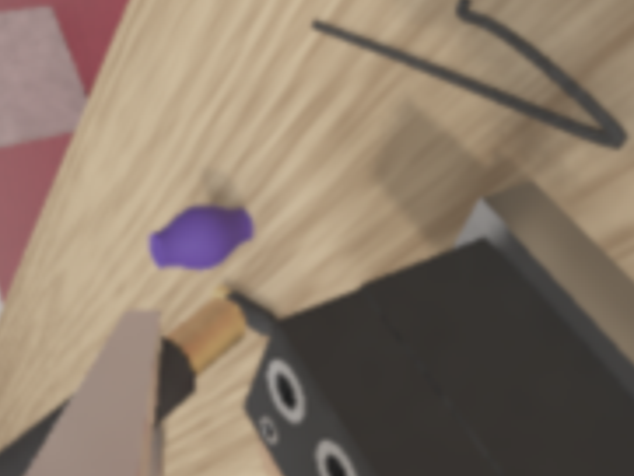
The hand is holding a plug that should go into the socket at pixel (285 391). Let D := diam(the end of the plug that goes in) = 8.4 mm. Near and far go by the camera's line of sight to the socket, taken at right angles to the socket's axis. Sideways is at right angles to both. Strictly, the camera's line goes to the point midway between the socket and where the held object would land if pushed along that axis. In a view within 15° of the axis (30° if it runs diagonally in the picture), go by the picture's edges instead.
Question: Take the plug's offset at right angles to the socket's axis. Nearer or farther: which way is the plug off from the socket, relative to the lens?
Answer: Nearer

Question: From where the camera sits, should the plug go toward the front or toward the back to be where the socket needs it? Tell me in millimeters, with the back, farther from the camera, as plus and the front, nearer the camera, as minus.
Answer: +43.6 mm

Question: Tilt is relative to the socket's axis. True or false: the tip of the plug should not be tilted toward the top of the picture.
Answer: True

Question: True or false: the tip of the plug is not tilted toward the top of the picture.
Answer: False

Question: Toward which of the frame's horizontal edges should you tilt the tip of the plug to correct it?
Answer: Toward the bottom edge

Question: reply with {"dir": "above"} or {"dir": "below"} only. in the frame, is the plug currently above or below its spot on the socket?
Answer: {"dir": "above"}
